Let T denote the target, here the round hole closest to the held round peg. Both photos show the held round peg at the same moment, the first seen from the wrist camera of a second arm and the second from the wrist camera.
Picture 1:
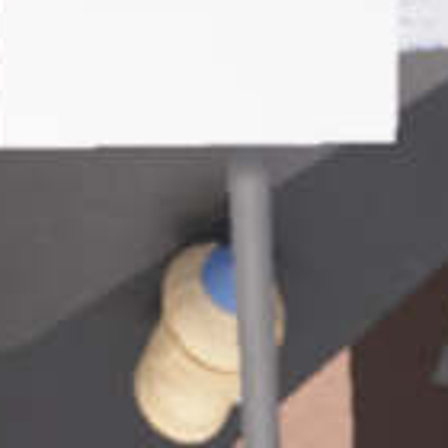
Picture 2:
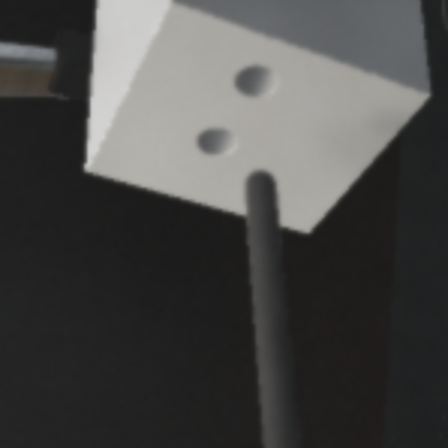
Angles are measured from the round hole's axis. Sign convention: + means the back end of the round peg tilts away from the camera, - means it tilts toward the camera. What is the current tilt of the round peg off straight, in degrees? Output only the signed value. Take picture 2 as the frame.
-2
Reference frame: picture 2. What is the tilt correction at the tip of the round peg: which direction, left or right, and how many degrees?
Right, 3°
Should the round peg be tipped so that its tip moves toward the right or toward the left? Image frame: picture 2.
Its tip should move toward the right.
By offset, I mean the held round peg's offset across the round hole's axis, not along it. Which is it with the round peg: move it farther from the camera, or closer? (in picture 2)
Move it closer to the camera, 4 mm.
